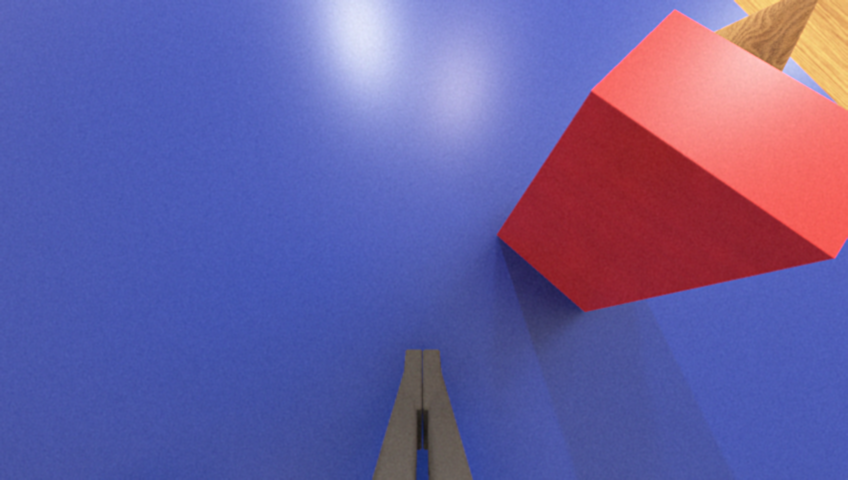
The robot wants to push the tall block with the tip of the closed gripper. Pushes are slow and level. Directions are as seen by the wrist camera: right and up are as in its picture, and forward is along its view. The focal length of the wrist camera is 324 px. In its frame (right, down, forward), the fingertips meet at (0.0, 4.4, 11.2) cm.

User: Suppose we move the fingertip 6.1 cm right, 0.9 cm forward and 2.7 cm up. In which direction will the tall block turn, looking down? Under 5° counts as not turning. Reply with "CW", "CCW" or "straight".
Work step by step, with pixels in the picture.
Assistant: The push goes from (422, 366) to (587, 285).
In the picture, it goes mostly right.
The center of mass is at (615, 208). Projected to the push's height, it's at (565, 244).
The push's line passes below the center of mass.
Pushing right, below the center of mass, turns it counterclockwise.
Answer: CCW
